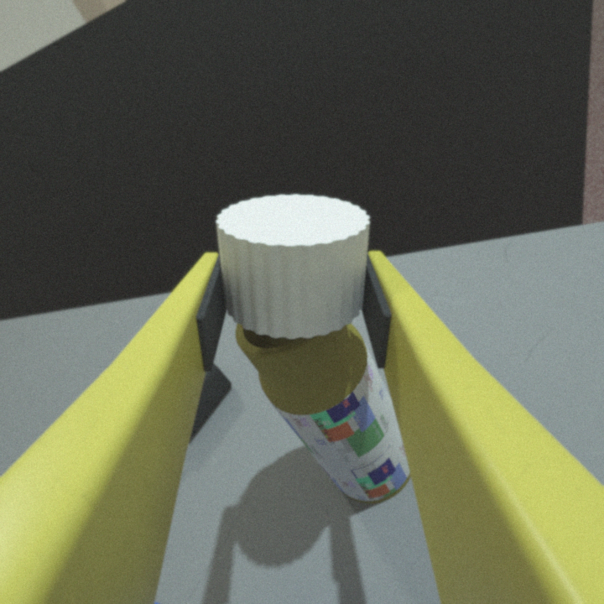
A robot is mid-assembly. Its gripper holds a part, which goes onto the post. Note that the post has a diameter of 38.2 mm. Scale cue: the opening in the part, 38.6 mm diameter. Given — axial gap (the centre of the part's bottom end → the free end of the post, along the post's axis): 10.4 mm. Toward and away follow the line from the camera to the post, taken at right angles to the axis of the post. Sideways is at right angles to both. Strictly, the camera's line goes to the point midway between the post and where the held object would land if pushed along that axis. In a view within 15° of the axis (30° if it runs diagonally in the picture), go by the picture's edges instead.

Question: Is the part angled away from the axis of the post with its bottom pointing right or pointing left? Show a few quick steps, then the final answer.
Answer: Bottom at (294, 299)
20 mm back along its center line: (293, 241)
If it were straight, that would be at (267, 252)
The difference has a component of 28.3 px right
At about 3.38 px/mm, that's 28.3 / 3.38 = 8.4 mm
Its rear end leans asin(8.4 / 20) = 25° that way, so its bottom points left
Final answer: Left
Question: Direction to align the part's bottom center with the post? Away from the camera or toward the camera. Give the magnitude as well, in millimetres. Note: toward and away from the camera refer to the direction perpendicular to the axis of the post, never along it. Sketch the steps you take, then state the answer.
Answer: Bottom at (294, 299), post at (282, 313)
Gap along the axis ≈ 10.4 mm
Pushed straight on, it lands at (306, 320)
Its miss has a component of 18.4 px toward the camera
Scale that way ≈ 1.85 px/mm
Offset = 18.4 / 1.85 = 9.9 mm
Final answer: Away, 9.9 mm
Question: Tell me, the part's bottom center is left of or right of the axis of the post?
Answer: Right
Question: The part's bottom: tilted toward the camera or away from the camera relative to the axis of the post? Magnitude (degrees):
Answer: Toward, 4°
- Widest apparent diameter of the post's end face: 103 px
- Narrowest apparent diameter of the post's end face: 65 px
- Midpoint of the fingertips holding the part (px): (293, 273)
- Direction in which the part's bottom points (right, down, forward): [0.00, 0.87, 0.50]
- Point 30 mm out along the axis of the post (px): (242, 249)
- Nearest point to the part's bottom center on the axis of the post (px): (269, 293)
